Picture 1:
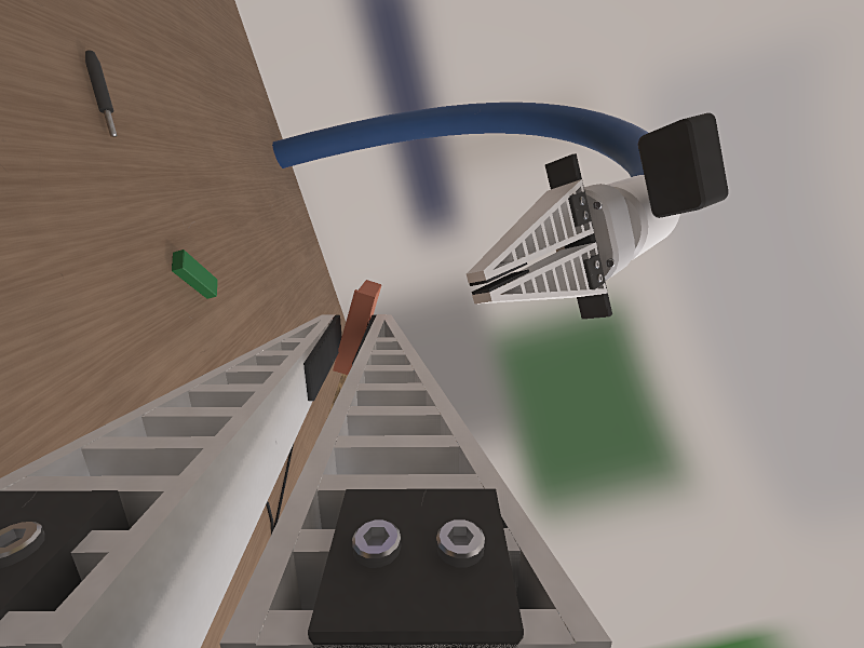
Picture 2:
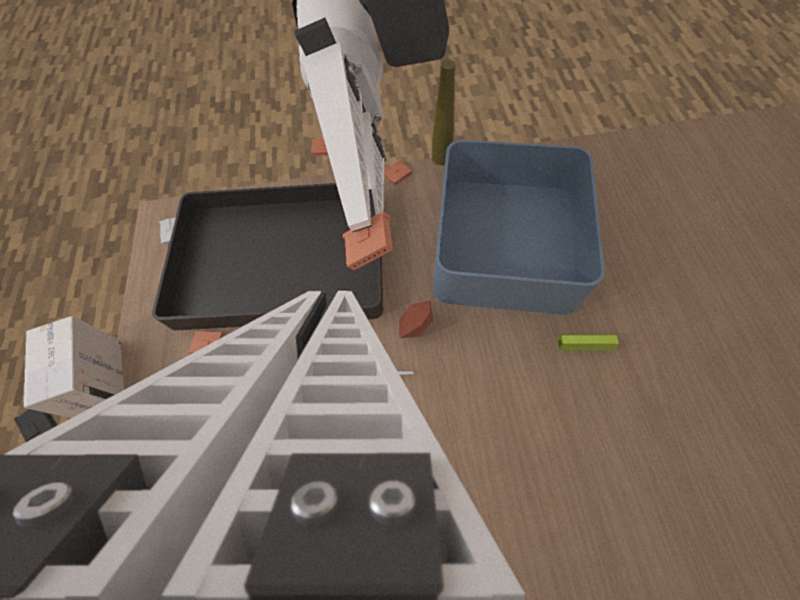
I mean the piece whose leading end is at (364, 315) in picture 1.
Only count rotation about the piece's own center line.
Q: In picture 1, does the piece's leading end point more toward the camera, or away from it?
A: Away
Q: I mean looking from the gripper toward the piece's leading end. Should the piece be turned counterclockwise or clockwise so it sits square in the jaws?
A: Counterclockwise
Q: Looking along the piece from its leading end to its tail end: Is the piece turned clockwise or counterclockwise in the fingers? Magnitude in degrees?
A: 18° counterclockwise
